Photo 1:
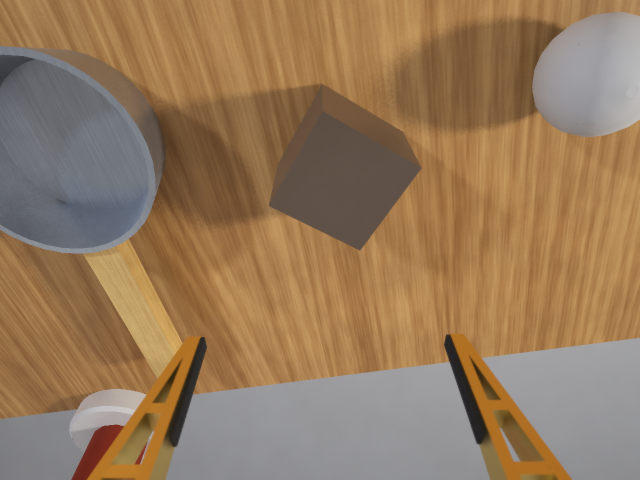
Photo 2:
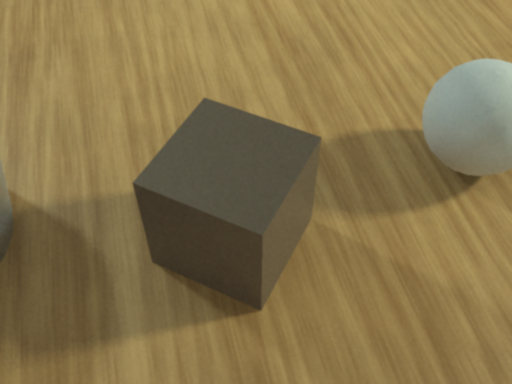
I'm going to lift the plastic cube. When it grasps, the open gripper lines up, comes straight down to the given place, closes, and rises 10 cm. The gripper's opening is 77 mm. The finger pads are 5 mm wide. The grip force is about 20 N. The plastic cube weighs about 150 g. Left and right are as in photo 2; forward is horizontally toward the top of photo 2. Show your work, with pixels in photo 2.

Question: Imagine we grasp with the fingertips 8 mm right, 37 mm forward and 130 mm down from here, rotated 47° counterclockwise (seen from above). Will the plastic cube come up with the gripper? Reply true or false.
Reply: Open fingertips: (176, 228) and (283, 133)
Their height above the table: 15 mm
Way in: a finger hits the plastic cube at (169, 170).
Answer: false
